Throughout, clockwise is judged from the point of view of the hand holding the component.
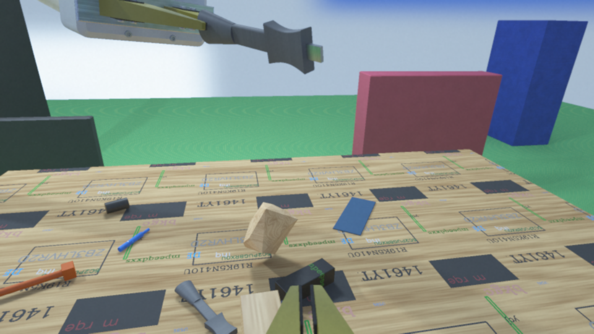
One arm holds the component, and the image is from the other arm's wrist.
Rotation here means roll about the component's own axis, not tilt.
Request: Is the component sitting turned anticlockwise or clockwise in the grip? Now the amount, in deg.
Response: Clockwise, 20°

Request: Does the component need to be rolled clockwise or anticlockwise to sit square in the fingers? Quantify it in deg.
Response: Anticlockwise, 20°
